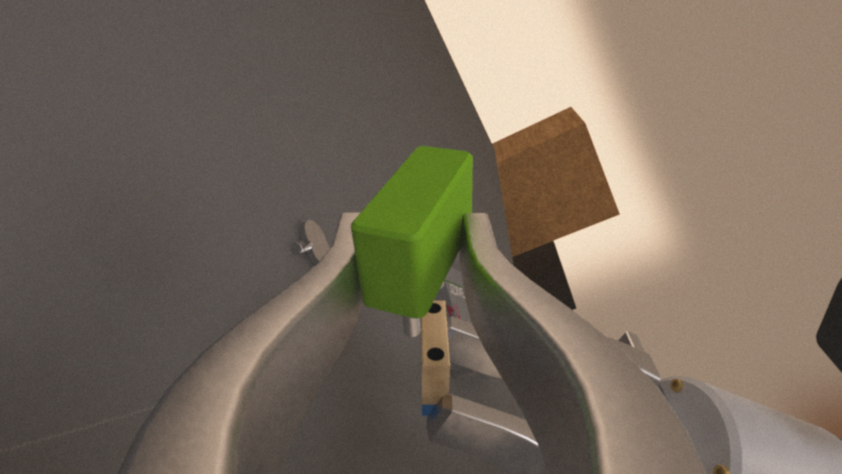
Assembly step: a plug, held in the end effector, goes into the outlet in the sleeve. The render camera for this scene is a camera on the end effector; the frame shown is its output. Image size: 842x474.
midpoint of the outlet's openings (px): (434, 329)
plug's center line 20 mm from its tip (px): (421, 250)
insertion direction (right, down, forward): [0.00, 0.83, 0.56]
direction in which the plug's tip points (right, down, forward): [0.05, 0.81, 0.59]
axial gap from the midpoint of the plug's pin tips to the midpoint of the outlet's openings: 12.4 mm
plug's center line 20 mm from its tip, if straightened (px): (425, 249)
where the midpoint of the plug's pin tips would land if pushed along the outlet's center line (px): (424, 339)
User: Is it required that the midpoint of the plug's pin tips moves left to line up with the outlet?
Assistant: no
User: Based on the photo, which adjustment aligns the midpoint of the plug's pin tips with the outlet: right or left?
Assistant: right
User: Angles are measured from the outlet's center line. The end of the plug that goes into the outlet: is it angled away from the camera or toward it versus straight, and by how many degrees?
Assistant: Away from the camera, 2°
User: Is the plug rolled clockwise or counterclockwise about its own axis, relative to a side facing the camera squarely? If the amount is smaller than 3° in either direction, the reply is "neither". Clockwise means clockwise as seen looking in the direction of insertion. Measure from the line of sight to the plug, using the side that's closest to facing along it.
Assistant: clockwise
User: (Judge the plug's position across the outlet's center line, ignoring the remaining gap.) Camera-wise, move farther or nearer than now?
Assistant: Farther
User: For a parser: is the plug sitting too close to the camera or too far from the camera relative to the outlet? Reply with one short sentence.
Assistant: It is too close to the camera.
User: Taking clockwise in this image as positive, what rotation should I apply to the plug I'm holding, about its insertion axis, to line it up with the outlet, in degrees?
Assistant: -22°
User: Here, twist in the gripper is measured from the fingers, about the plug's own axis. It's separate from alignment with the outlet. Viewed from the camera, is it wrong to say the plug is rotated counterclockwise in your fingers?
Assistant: Yes
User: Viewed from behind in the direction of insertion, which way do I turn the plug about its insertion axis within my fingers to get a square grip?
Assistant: Anticlockwise
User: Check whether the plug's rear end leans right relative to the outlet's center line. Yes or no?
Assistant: no
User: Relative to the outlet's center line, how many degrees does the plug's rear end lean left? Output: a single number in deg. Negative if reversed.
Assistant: 3
